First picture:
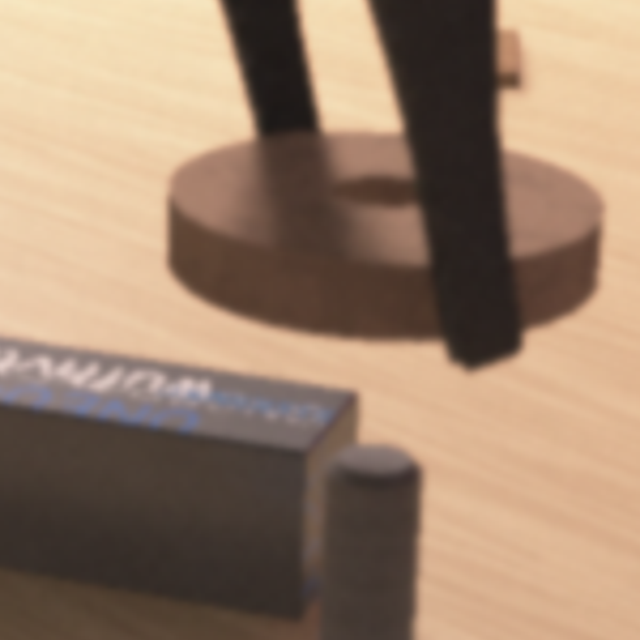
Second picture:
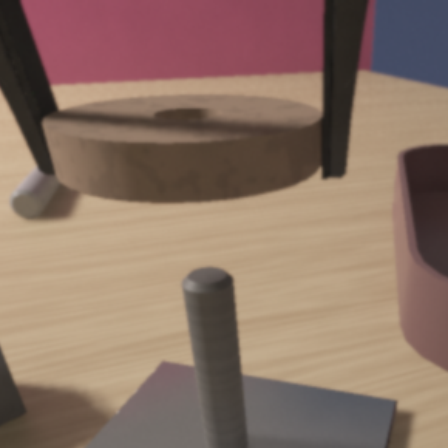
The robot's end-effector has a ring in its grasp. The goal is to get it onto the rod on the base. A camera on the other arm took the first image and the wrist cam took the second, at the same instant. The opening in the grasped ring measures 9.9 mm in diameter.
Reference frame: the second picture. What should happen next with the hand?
It's lined up and straight, so guide it straight on.
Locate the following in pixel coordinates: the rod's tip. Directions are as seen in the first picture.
(375, 457)
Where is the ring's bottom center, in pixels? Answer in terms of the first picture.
(382, 266)
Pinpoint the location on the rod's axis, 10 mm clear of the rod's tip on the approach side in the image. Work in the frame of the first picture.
(380, 356)
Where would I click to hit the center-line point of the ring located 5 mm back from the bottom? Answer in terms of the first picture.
(385, 214)
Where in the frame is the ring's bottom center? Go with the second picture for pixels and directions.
(194, 164)
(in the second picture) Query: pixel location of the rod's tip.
(207, 274)
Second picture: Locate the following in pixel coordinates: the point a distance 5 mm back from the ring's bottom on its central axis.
(190, 129)
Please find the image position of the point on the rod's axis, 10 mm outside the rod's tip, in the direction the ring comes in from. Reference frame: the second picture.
(200, 219)
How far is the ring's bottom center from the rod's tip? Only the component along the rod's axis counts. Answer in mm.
19 mm
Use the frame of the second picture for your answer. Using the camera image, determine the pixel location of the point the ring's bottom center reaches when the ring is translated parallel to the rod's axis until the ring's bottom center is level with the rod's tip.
(207, 275)
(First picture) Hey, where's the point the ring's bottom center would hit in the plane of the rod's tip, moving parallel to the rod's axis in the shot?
(373, 458)
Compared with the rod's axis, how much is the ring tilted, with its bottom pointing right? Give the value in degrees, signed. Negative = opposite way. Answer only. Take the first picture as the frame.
-0.4
